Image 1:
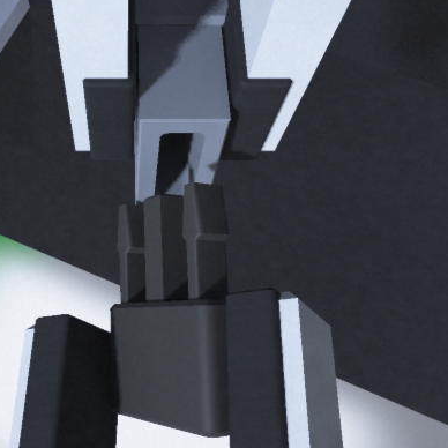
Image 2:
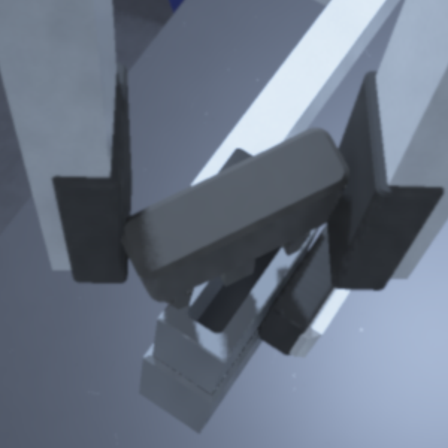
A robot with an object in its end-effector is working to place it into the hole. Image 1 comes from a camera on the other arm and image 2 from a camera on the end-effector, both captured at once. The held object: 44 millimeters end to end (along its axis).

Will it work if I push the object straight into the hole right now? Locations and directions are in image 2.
No. Swing the object's tail end 3° right and 15° away from the camera, pivoting on its leading end. Roll it 30° counterclockwise, as seen from its tail end. Move the object 2.6 mm right and 2.1 mm away from the camera. Then slide it straight in.

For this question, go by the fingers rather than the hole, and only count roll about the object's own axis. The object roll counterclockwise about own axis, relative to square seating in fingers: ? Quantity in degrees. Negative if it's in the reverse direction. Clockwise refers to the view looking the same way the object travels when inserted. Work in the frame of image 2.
27
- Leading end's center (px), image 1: (166, 196)
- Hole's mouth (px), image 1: (176, 174)
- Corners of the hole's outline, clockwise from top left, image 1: (160, 133), (206, 133), (189, 208), (152, 208)
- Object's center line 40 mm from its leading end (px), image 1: (173, 400)
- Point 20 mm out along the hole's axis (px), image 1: (180, 266)
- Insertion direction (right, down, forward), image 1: [0.00, -0.88, 0.48]
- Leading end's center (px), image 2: (231, 264)
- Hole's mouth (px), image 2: (243, 267)
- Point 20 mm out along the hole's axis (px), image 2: (260, 220)
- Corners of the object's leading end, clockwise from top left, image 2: (161, 278), (284, 218), (301, 250), (177, 310)
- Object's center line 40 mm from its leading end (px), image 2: (233, 208)
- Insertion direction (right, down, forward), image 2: [-0.07, 0.37, 0.93]
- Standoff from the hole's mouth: 3.7 mm
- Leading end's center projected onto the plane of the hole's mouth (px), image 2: (228, 272)
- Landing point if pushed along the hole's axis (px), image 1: (166, 181)

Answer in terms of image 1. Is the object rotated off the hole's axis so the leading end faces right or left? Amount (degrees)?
0°

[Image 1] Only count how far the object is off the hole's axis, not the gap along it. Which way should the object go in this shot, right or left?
It should go right.

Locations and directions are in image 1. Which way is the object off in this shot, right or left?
It's off to the left.
